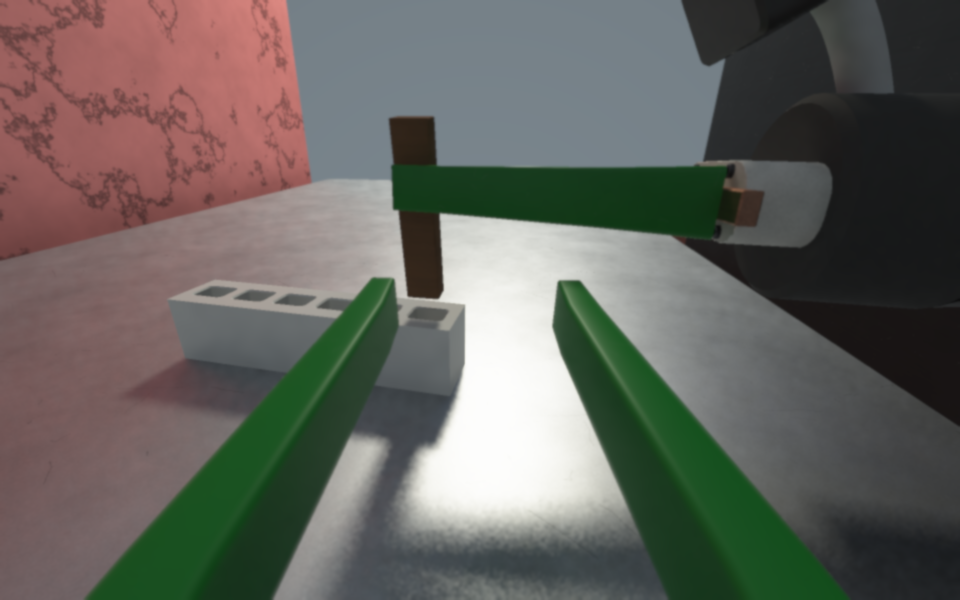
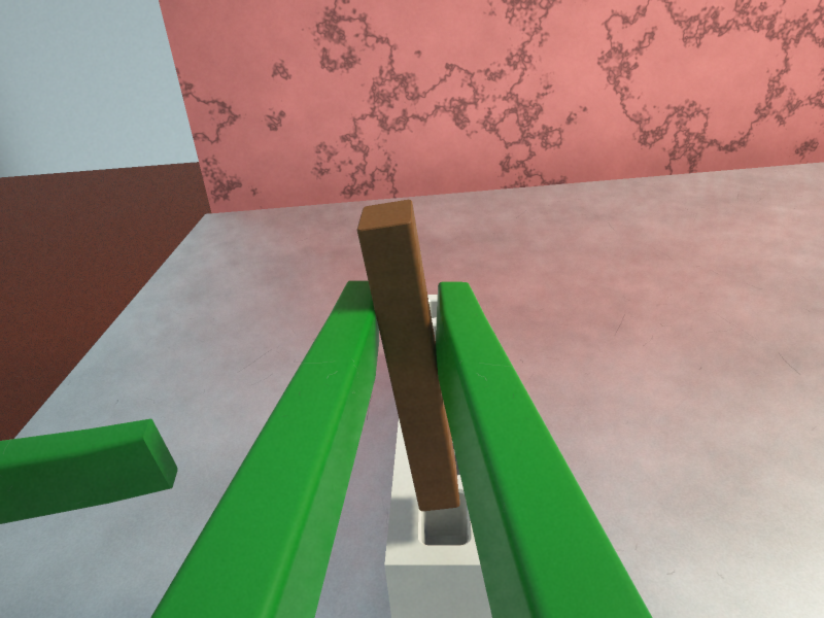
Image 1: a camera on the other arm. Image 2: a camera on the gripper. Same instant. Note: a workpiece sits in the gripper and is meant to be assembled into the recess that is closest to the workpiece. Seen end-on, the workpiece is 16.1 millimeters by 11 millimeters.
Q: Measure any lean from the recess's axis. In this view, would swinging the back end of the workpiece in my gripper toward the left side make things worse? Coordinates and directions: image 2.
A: Yes

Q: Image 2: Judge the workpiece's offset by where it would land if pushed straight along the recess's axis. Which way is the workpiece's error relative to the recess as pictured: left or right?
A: Left

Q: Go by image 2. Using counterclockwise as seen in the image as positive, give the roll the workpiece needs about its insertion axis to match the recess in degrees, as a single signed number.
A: -2

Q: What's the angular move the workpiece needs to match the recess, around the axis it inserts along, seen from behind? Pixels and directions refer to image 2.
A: 2 degrees clockwise

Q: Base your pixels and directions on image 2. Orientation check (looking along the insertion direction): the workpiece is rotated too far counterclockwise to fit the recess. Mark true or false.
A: True
